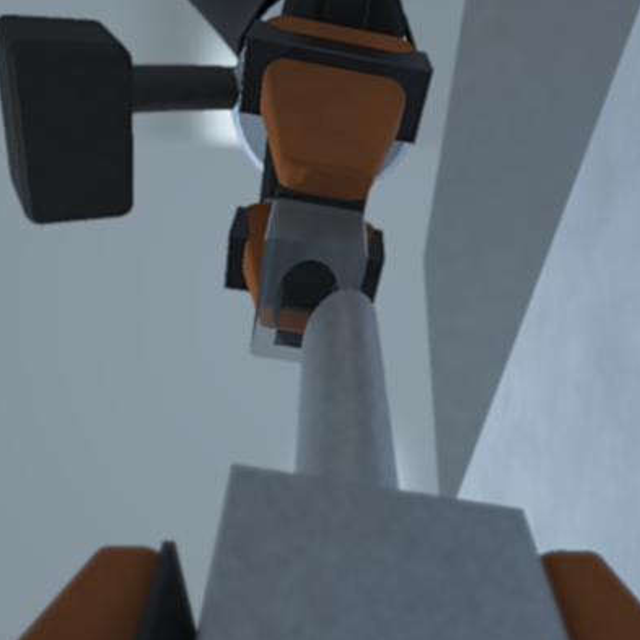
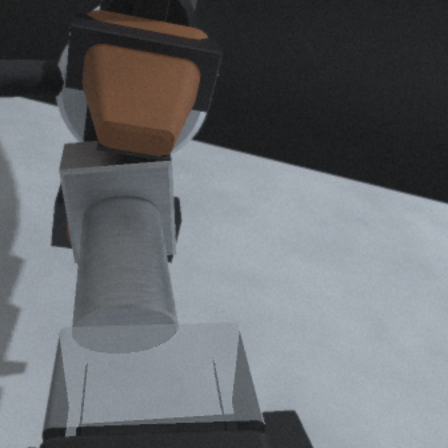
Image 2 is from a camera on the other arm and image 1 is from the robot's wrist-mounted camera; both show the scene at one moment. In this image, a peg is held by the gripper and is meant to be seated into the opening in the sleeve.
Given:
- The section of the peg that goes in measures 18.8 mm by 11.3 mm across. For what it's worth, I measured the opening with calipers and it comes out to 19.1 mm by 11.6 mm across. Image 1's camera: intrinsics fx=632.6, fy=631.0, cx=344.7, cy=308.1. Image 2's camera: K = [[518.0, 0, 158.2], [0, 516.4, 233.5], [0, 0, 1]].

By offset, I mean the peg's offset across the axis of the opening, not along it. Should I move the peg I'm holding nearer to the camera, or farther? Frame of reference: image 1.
I should move it farther.
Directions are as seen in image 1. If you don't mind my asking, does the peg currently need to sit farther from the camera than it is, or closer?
farther
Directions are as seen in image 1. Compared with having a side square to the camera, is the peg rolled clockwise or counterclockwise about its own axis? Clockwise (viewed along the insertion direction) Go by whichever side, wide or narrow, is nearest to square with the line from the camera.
clockwise
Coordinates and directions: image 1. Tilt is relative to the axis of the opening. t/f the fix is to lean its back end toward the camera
false
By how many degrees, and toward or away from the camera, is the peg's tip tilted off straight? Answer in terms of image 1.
2.0 degrees, away from the camera.
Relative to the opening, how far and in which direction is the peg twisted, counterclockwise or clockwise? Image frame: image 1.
It's twisted 3.2° clockwise.
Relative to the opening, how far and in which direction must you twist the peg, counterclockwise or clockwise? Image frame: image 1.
Twist it 3.2° counterclockwise.
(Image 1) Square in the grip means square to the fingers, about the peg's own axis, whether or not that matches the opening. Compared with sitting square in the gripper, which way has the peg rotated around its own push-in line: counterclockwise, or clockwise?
It has rotated clockwise, by 13.6 degrees.
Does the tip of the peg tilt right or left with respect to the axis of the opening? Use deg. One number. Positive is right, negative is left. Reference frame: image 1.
-1.1
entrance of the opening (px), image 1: (306, 306)
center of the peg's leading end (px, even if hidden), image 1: (339, 339)
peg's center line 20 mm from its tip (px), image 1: (341, 425)
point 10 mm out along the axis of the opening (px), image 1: (303, 339)
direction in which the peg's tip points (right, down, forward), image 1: [-0.02, -0.51, 0.86]
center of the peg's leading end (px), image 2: (125, 331)
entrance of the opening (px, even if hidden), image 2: (150, 369)
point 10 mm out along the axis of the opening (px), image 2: (148, 324)
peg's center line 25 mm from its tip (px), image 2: (122, 253)
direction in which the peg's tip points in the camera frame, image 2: [0.08, 0.51, -0.85]
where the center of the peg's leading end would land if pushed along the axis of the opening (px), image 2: (124, 395)
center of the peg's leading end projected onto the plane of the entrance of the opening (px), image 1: (339, 292)
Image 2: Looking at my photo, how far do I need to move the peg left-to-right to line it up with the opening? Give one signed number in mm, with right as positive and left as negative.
+3.9 mm
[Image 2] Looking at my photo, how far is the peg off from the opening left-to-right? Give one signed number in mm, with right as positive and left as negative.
-3.9 mm
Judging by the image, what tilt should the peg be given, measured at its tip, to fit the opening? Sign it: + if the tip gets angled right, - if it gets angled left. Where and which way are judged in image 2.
-2.1°
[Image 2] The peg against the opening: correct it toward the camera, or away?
toward the camera
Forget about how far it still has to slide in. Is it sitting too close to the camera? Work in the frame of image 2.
No
